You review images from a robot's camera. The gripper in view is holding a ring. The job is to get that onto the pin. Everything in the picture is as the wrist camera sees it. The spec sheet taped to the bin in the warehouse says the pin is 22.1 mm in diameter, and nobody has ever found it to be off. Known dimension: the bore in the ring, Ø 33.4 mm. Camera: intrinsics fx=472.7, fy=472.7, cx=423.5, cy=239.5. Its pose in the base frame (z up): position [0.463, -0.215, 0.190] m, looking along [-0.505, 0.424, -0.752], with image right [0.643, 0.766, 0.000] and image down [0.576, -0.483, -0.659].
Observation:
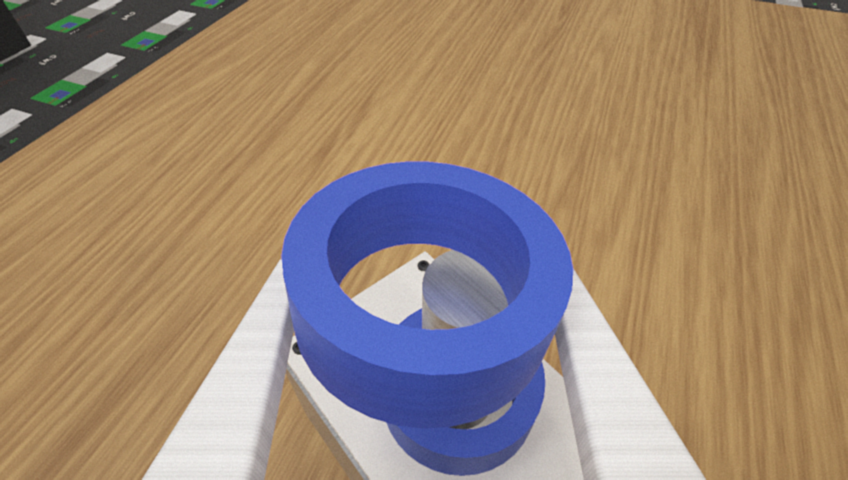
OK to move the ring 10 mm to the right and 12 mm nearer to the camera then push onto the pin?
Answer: Not yet. That move goes the wrong way. Swing the ring's top 4 deg to the left and 5 deg nearer to the camera, pivoting on its leading end. Shift the ring 10 mm to the right and 12 mm further from the camera. Then guide it straight on.

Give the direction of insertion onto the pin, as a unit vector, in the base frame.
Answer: [0.00, 0.00, -1.00]

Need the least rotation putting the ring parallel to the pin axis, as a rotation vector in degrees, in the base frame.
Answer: [6, 1, 0]

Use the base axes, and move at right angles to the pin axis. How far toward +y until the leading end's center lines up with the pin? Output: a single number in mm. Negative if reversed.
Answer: 15

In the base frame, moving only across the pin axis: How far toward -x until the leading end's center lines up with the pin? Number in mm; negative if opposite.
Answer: 2
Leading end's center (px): (422, 306)
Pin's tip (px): (472, 285)
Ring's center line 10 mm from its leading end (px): (426, 271)
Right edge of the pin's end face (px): (522, 289)
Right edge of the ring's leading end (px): (546, 320)
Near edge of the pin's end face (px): (470, 329)
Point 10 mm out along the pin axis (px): (475, 257)
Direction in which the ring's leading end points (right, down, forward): [-0.07, 0.71, 0.70]
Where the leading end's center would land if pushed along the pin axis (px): (422, 330)
